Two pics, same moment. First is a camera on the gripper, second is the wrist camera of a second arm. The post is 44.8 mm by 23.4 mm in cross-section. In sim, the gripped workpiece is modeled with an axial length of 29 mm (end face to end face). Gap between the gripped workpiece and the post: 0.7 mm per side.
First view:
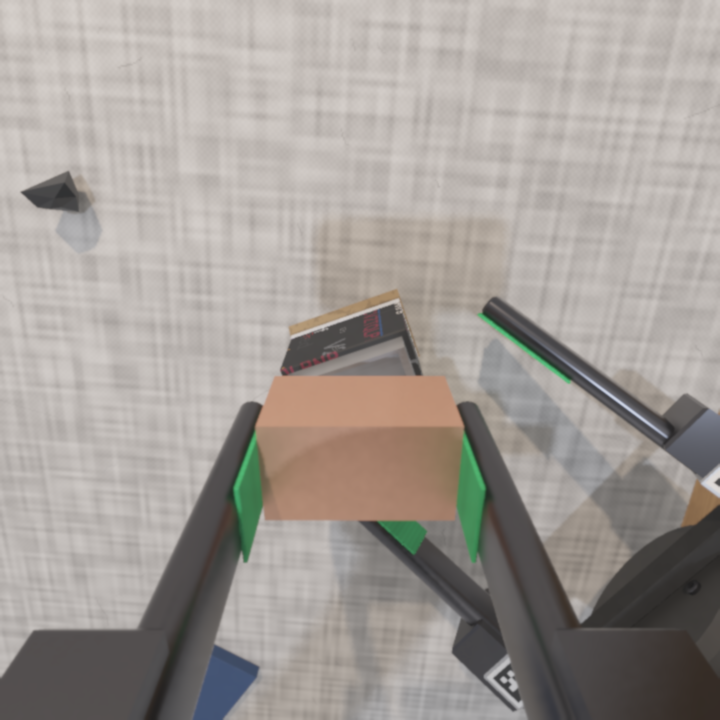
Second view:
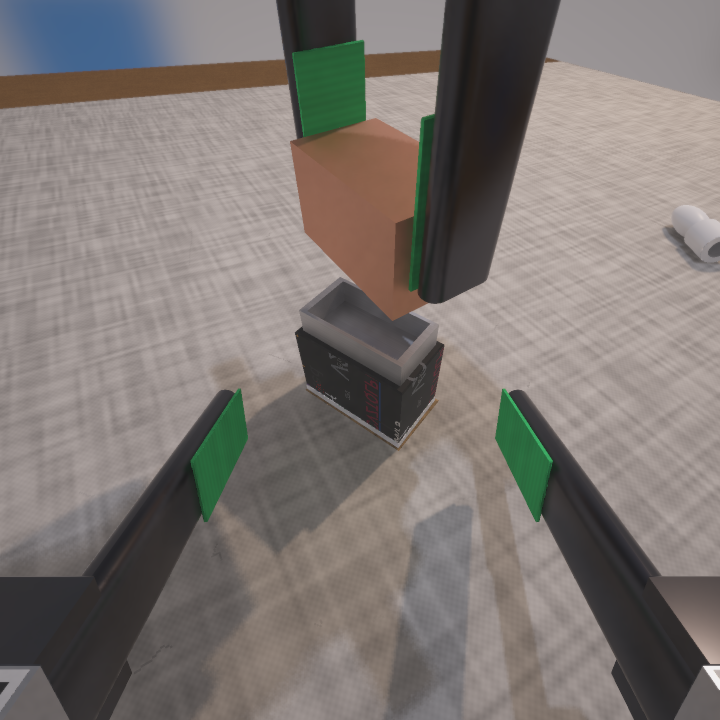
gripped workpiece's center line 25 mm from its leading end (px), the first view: [359, 466]
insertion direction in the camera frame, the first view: [0.00, -0.40, 0.92]
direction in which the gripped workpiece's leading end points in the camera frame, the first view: [0.00, -0.40, 0.92]
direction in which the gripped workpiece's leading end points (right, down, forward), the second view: [0.01, 0.64, 0.77]
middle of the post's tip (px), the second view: [367, 317]
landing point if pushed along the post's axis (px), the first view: [359, 382]
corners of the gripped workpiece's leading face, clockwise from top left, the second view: [304, 233], [376, 207], [473, 282], [392, 321]
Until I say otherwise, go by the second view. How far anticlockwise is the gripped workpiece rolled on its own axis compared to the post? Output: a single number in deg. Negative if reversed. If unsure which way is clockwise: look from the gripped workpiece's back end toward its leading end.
-20
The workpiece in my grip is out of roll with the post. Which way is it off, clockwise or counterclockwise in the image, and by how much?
Clockwise, by 20°.
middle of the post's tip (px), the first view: [354, 395]
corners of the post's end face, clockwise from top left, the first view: [283, 386], [404, 347], [424, 403], [308, 440]
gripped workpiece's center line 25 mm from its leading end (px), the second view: [383, 175]
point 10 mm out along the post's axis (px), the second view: [367, 295]
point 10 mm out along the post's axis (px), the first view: [354, 409]
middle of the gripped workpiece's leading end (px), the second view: [383, 255]
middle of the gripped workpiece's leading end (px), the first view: [359, 418]
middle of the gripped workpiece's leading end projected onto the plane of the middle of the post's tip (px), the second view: [382, 314]
